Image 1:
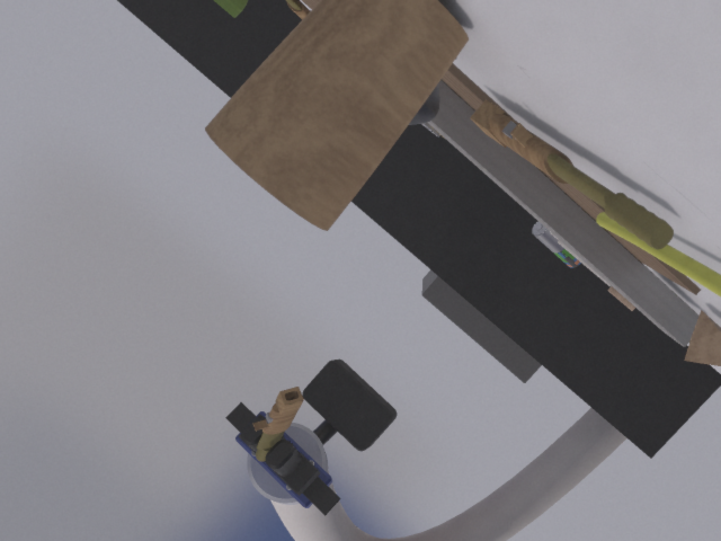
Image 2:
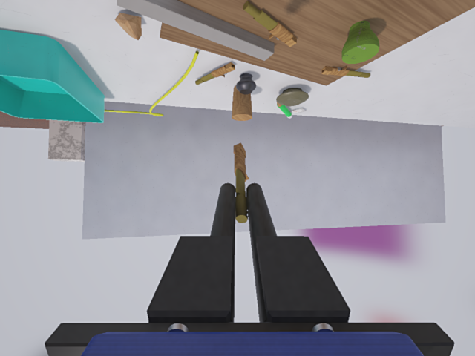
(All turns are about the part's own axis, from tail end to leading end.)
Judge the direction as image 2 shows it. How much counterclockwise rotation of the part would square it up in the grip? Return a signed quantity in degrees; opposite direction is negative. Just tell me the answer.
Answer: -26
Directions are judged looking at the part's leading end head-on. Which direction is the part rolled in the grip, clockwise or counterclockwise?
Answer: Clockwise
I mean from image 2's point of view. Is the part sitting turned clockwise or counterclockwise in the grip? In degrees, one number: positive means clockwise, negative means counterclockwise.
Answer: -26
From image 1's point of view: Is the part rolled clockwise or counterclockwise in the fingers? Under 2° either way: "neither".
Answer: Clockwise
